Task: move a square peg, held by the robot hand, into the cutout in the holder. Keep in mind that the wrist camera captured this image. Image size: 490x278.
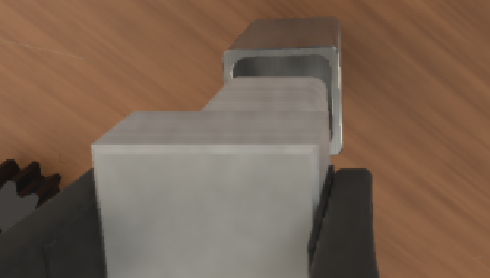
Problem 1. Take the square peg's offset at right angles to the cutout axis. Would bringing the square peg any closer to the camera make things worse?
No
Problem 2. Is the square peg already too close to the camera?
No
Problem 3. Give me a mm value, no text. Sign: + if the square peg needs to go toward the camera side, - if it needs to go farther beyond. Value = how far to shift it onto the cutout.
2.1
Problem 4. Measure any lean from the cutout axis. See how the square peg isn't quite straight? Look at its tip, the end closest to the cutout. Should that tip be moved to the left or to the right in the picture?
Left
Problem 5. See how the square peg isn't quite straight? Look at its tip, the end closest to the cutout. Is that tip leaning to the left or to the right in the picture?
Right
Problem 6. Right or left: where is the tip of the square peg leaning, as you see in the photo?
right
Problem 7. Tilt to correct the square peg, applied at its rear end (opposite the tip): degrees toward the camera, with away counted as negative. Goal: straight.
3°
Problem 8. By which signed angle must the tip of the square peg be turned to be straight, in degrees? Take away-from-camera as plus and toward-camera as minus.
+3°
